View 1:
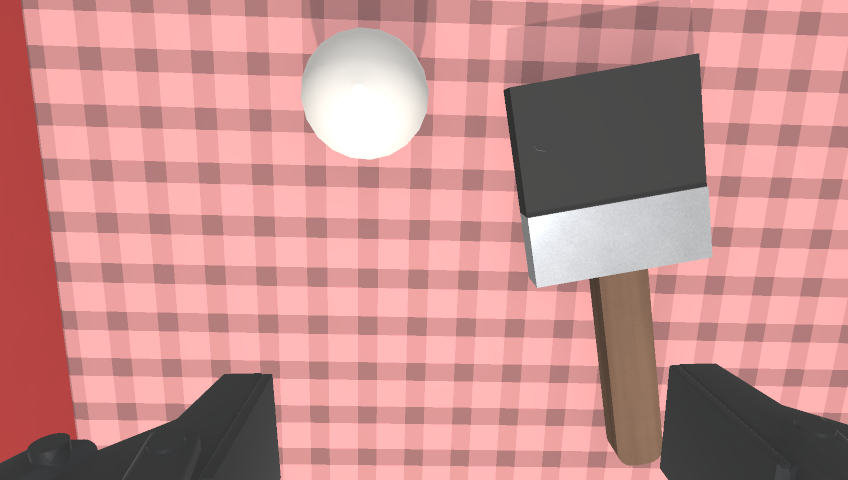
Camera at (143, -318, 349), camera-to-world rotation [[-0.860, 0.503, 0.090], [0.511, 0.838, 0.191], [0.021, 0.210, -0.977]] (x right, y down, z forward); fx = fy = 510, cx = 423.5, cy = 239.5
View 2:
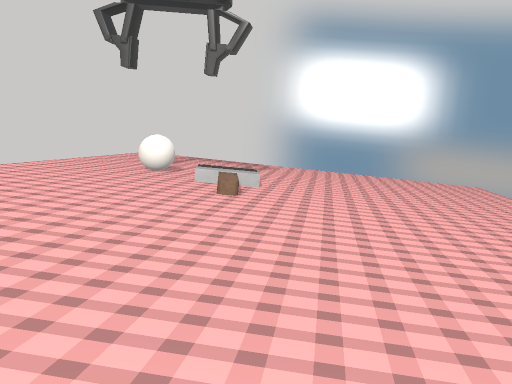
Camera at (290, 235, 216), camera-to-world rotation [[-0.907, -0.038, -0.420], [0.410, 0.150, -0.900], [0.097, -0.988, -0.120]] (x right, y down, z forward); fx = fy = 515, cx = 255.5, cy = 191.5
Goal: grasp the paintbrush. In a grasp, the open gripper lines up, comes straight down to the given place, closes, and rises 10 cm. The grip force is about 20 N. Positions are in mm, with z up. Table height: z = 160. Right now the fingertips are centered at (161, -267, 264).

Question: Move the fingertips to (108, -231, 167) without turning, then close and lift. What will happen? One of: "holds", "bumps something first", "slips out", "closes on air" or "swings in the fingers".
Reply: holds

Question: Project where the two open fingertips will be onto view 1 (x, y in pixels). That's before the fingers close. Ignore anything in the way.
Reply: (516, 288) and (707, 284)
